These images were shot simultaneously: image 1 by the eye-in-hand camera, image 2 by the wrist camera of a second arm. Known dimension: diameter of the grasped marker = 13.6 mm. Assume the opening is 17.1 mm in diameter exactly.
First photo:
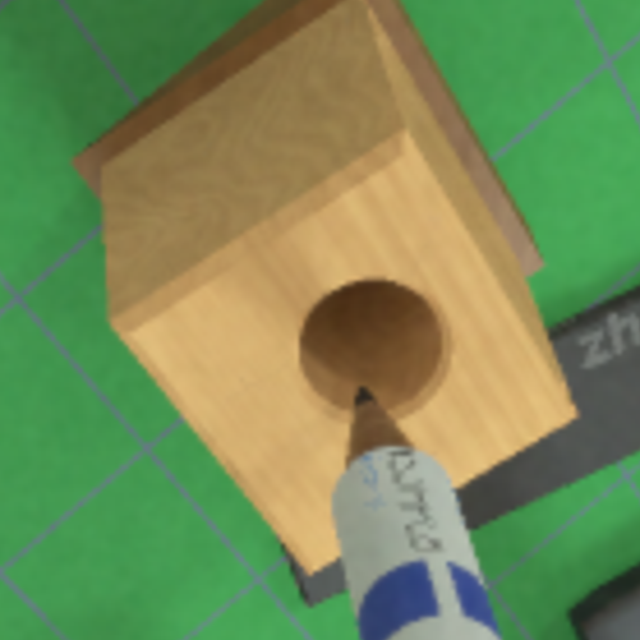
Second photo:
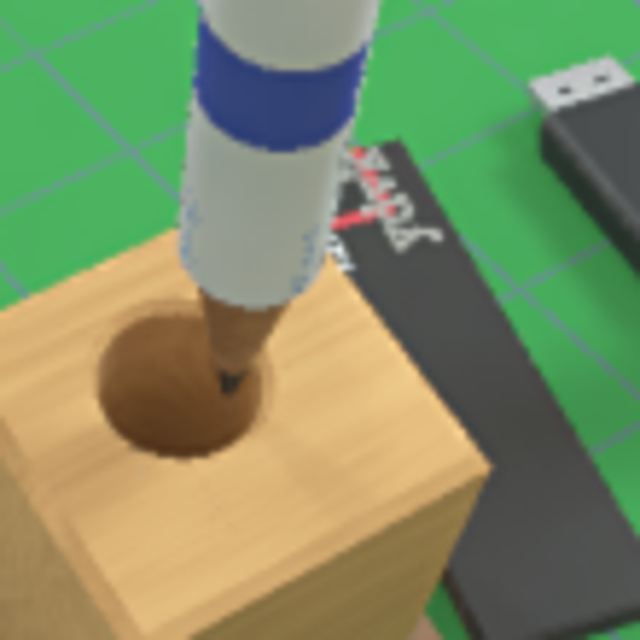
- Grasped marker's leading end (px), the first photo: (362, 391)
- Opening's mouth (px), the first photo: (371, 352)
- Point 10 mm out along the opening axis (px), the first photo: (382, 395)
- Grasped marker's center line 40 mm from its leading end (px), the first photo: (412, 574)
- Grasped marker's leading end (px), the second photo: (228, 390)
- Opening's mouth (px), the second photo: (180, 379)
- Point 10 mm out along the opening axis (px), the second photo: (189, 326)
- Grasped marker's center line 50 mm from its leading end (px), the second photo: (279, 68)
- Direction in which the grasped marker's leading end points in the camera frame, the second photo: [-0.08, 0.51, 0.86]
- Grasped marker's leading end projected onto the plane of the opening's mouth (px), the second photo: (228, 391)
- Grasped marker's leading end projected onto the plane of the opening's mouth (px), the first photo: (361, 390)

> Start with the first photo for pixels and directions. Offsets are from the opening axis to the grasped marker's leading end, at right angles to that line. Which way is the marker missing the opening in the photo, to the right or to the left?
It's missing it to the left.

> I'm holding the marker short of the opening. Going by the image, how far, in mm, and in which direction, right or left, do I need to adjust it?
2.2 mm, right

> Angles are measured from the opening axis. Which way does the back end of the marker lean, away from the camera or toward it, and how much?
Toward the camera, 1.6 degrees.

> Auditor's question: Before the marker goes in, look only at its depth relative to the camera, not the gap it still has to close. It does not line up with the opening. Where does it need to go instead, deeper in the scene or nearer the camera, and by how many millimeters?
Nearer the camera, 4.5 mm

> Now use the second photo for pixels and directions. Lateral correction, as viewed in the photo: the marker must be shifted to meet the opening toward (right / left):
Left
